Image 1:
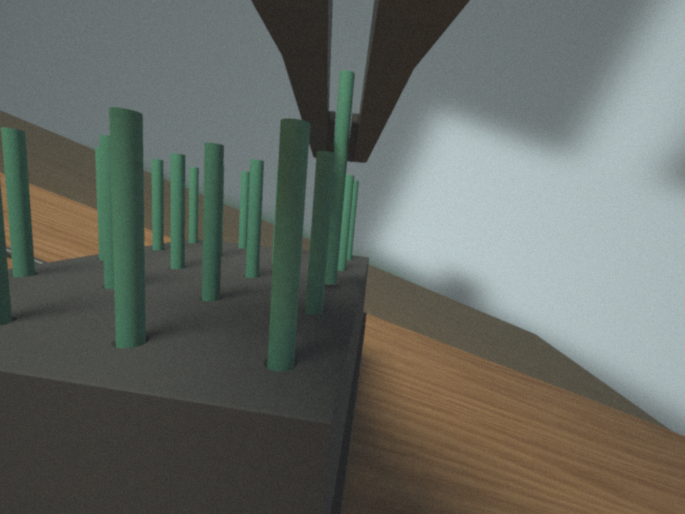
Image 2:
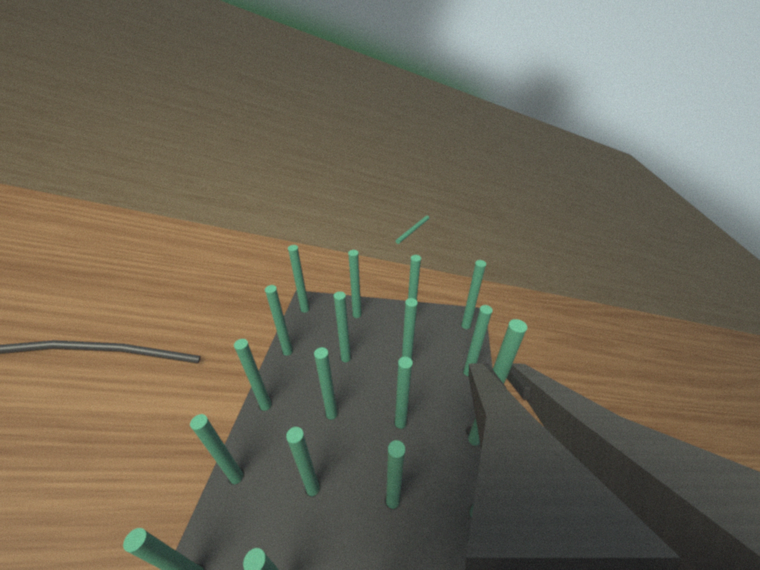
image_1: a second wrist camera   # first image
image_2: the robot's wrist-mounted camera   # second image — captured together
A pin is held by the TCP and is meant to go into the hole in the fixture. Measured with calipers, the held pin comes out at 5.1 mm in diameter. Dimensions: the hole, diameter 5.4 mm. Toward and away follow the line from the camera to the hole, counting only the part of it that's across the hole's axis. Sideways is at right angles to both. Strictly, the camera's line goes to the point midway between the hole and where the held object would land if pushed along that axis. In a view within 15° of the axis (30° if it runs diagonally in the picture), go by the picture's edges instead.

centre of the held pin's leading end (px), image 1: [329, 282]
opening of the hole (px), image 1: [330, 284]
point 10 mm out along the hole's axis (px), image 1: [332, 259]
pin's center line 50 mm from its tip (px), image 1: [341, 142]
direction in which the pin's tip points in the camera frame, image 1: [-0.09, 0.98, 0.16]
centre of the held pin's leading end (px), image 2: [474, 439]
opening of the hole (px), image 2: [472, 431]
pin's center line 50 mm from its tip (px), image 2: [500, 370]
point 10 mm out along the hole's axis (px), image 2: [476, 420]
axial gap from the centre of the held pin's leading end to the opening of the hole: 2 mm
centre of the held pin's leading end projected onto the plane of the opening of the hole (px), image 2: [473, 441]
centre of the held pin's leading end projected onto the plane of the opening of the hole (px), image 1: [329, 287]
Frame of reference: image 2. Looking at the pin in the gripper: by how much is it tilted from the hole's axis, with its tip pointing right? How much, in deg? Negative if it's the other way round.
0
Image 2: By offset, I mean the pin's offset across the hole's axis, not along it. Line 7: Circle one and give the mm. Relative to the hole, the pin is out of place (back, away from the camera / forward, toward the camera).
Forward, toward the camera, 4 mm
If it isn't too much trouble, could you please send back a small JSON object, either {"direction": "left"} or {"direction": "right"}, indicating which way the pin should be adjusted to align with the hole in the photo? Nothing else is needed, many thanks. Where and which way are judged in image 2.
{"direction": "left"}
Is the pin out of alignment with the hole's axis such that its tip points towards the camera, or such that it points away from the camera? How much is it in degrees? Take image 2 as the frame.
0°
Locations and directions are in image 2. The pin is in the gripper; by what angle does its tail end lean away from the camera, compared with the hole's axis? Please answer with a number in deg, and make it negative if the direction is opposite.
0
